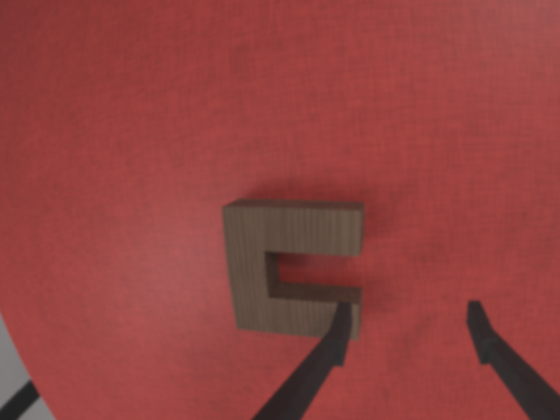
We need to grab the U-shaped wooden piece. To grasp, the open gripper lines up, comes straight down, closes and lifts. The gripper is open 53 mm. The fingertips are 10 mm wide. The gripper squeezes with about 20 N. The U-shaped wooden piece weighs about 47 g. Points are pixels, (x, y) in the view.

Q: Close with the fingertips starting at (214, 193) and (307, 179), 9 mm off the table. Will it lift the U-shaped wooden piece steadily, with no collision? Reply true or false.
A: false
